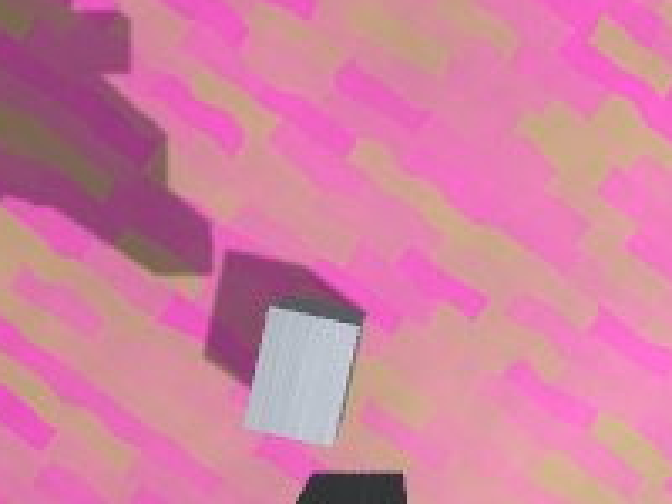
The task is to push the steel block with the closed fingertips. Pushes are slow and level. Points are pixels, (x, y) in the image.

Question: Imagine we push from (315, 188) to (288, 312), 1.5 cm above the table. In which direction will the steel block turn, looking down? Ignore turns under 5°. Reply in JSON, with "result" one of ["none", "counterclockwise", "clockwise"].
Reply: {"result": "counterclockwise"}
